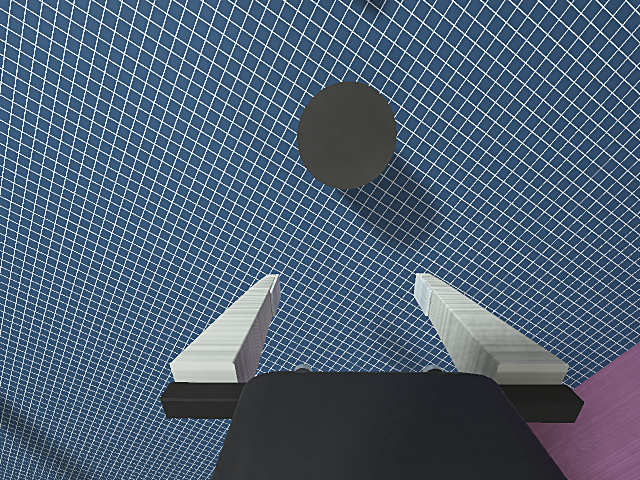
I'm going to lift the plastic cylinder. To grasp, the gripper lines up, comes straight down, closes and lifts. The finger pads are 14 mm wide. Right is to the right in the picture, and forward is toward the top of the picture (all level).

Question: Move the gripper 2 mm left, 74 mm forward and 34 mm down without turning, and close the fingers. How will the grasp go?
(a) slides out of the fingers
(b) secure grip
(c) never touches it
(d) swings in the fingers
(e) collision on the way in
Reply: b

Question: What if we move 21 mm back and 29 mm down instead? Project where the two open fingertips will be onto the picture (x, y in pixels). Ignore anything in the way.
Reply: [289, 289] and [396, 288]

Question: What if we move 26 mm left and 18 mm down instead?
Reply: [243, 269] and [361, 268]

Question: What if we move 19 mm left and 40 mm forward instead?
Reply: [236, 214] and [385, 212]

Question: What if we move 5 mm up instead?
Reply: [278, 289] and [418, 289]
